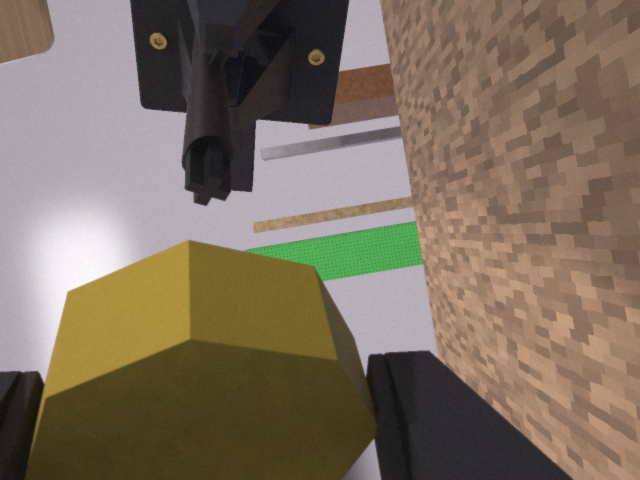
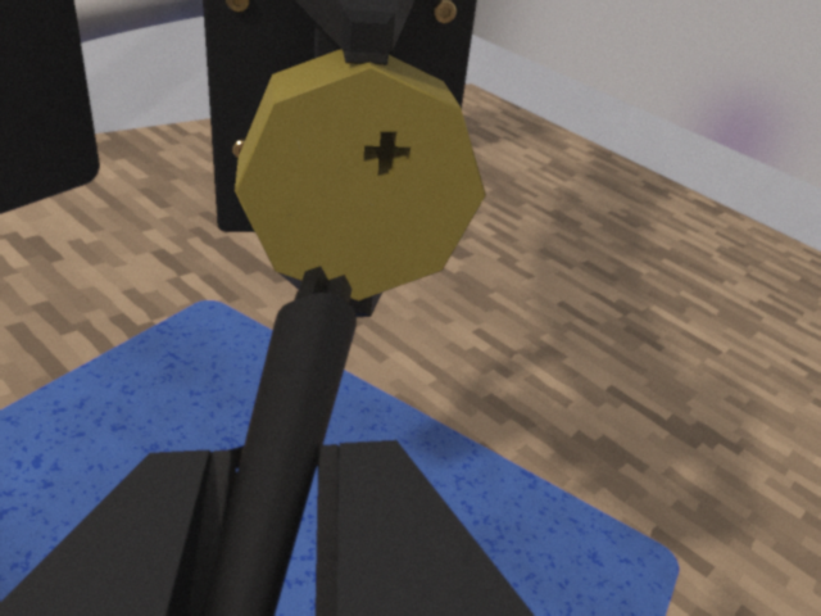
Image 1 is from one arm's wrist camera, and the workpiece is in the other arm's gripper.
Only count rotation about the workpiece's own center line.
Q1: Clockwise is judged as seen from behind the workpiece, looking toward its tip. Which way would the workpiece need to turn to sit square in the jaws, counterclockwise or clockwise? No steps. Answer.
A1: clockwise
